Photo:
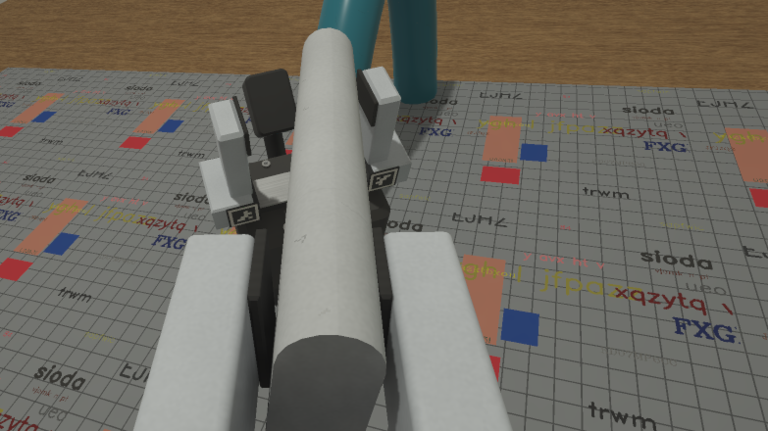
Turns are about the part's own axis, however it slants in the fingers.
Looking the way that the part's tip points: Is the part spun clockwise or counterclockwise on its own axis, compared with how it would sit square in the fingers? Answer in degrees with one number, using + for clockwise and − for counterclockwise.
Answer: 8
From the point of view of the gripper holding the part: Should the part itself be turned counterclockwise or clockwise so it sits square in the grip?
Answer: counterclockwise
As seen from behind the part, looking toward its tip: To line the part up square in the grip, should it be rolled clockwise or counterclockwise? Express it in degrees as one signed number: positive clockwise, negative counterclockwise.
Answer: -8
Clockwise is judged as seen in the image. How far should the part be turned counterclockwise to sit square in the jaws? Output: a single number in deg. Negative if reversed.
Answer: 8
